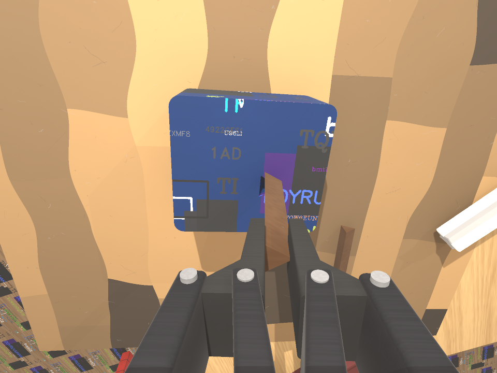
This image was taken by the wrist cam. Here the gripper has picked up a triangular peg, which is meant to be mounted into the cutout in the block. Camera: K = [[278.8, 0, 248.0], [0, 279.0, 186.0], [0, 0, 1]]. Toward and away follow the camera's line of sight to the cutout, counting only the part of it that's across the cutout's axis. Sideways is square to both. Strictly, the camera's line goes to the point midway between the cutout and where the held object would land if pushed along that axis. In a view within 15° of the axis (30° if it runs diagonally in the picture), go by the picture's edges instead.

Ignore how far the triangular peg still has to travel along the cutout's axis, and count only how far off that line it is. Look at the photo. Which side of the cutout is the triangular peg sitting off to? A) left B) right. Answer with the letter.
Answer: B
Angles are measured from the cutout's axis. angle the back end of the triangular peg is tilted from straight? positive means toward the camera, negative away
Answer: +3°
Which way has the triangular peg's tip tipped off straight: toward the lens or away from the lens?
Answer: Away from the lens, by 3°.
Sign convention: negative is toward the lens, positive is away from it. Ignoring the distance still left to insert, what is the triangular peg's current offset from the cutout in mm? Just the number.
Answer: -2.9
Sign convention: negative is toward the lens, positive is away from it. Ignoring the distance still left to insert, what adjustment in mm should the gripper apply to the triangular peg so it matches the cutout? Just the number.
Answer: 2.9
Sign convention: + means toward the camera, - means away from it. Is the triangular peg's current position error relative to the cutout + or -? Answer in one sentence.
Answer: The error is +.
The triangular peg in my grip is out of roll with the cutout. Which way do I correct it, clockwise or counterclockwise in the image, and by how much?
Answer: Clockwise, by 5°.
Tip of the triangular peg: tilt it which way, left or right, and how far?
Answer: 7° to the left
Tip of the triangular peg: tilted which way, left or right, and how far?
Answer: 7° to the right
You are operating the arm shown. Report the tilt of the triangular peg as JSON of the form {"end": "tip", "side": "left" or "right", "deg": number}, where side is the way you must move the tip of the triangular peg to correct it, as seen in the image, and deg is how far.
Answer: {"end": "tip", "side": "left", "deg": 7}
